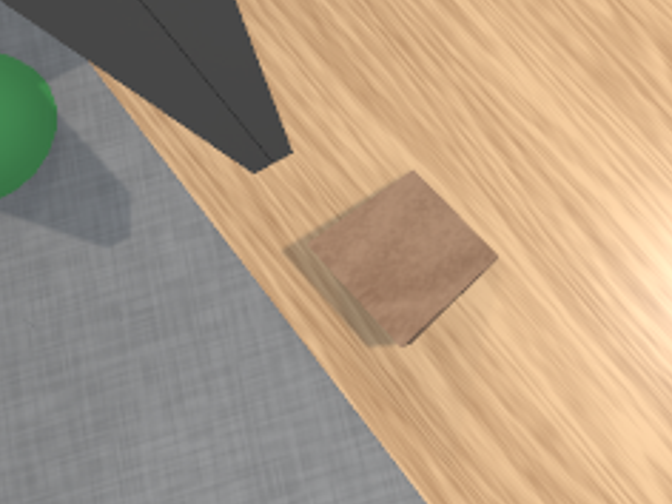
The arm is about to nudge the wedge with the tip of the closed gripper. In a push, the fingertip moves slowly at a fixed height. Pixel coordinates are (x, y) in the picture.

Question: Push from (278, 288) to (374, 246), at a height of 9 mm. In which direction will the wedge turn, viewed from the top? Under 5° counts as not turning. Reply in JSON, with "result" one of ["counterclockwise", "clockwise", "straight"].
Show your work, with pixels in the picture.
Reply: In the picture, it goes mostly right.
The center of mass is at (397, 264).
The push's line passes above the center of mass.
Pushing right, above the center of mass, turns it clockwise.
Answer: {"result": "clockwise"}
